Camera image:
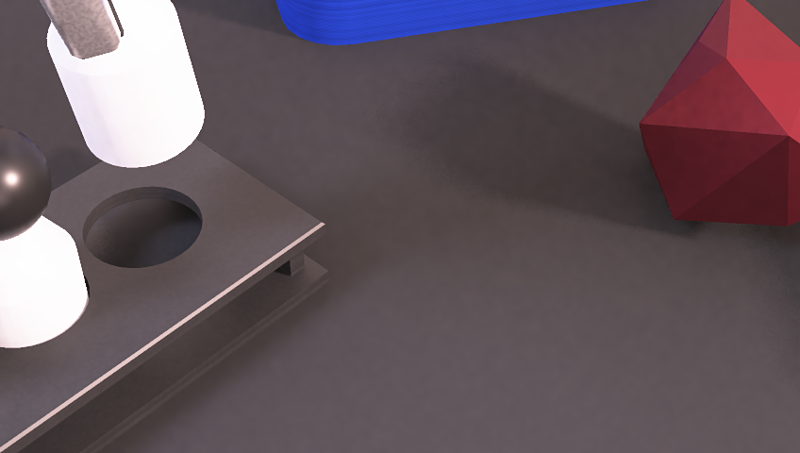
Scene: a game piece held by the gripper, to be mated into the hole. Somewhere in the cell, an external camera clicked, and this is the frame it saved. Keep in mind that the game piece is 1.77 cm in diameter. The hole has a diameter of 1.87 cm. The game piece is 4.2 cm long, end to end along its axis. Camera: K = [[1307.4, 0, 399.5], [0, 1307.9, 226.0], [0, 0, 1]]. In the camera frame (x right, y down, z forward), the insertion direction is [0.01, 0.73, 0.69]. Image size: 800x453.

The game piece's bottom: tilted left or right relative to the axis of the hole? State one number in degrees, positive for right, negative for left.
6
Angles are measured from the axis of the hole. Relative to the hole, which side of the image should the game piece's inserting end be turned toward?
Left
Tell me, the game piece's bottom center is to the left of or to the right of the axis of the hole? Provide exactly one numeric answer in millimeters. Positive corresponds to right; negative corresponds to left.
3.1
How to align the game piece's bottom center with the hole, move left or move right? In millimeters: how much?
left, 3.1 mm
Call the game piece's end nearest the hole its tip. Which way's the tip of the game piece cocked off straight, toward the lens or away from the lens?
Away
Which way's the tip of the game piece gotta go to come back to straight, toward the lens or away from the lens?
Toward
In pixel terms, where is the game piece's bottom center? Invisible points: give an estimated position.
[145, 123]
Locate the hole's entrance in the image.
[142, 225]
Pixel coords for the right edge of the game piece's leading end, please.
[200, 109]
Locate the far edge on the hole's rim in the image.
[135, 187]
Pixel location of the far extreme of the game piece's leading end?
[136, 85]
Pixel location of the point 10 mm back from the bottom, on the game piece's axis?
[128, 75]
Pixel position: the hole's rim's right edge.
[201, 215]
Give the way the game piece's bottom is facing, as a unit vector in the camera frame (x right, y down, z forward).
[0.08, 0.62, 0.78]
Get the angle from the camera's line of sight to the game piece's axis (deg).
45°
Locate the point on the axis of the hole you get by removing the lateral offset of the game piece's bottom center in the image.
[122, 124]
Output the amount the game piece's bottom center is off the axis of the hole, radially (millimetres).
3.2 mm
